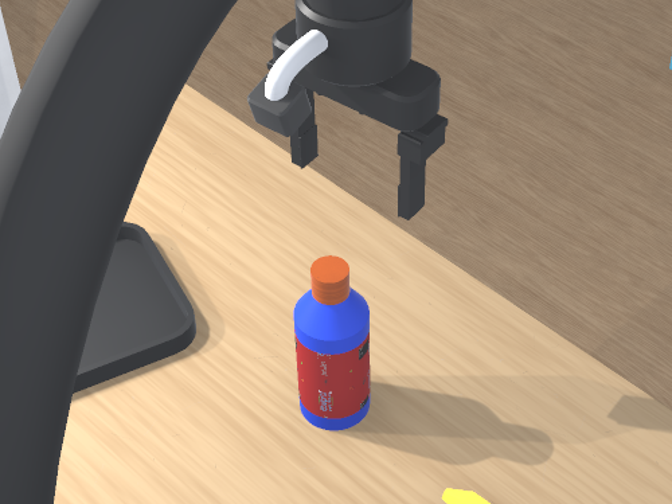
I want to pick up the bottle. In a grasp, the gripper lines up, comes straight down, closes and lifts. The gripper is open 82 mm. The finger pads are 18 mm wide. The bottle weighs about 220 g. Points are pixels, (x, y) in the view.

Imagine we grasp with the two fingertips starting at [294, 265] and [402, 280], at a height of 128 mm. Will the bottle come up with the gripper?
No.
